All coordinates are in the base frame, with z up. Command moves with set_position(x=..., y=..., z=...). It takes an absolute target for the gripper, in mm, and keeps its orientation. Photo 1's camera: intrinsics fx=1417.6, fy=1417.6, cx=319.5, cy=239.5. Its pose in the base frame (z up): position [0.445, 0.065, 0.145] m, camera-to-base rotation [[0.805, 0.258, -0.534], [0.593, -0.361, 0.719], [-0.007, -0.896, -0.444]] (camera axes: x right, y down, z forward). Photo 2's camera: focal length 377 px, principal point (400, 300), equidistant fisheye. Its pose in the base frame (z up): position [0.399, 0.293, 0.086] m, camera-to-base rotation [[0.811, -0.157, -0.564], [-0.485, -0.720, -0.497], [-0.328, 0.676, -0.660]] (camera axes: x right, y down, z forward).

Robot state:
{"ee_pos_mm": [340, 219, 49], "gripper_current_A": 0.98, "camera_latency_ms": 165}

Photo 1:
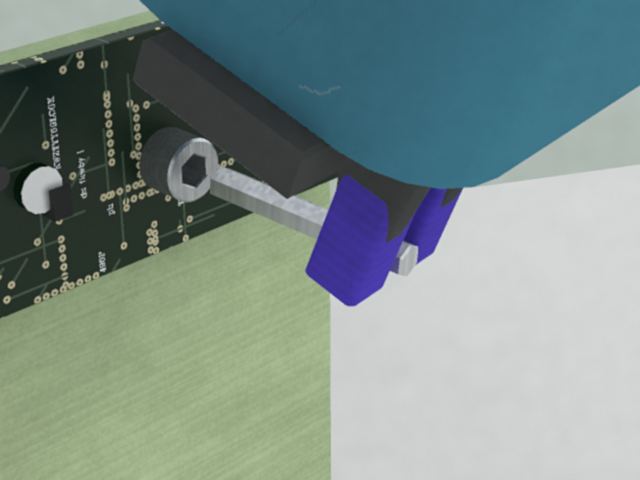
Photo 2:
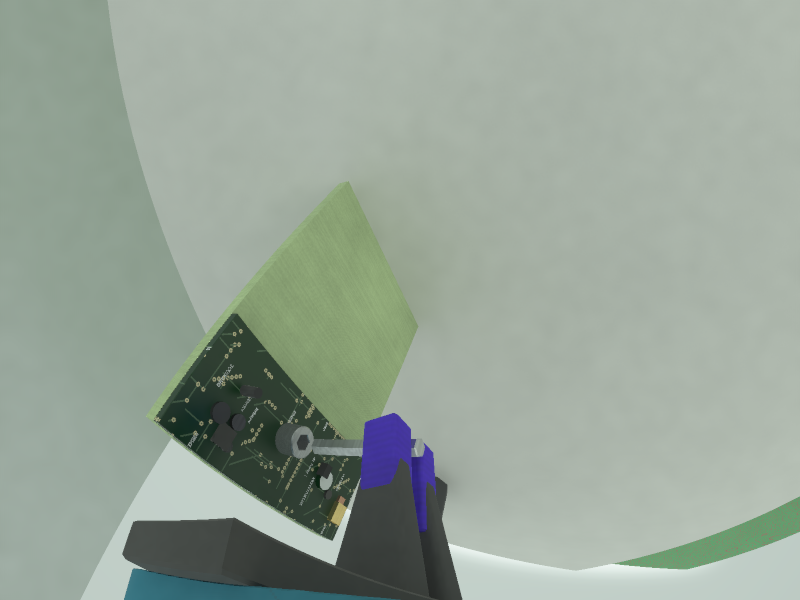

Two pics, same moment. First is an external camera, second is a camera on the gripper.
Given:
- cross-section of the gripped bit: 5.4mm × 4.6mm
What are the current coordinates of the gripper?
[340, 219, 49]
